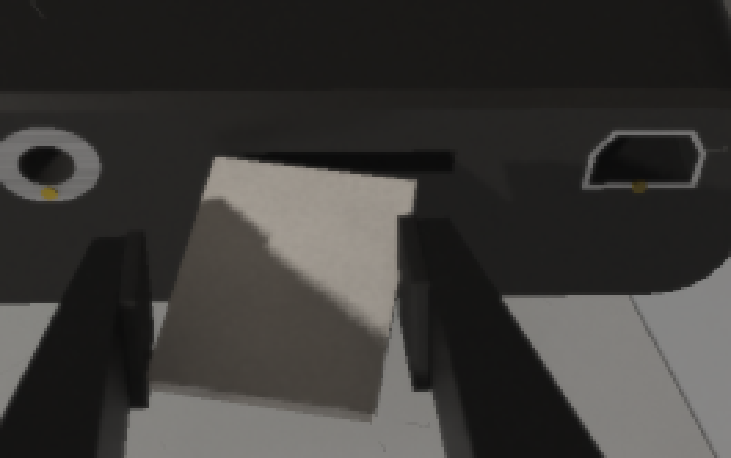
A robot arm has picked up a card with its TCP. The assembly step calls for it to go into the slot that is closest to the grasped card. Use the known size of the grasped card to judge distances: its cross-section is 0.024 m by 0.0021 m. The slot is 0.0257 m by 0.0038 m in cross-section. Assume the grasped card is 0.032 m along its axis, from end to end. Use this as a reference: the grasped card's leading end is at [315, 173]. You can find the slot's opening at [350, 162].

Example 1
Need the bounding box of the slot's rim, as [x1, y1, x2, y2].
[244, 150, 456, 174]
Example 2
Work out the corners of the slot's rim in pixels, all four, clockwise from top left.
[244, 152], [456, 150], [453, 172], [244, 174]
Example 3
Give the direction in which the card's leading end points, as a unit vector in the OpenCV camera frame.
[0.18, -0.68, 0.71]
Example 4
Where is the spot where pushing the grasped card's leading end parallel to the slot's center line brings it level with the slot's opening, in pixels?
[313, 147]
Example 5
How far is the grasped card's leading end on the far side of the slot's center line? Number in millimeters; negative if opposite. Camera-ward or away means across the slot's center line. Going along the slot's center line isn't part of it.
-3
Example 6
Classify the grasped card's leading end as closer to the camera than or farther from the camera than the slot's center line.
Closer
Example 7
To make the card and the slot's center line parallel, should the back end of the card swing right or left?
Right
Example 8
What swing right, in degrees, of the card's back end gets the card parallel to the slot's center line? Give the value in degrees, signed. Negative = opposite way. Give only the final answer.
13.4
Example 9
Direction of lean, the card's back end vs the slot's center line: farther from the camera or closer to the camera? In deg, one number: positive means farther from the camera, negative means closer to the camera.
0.4
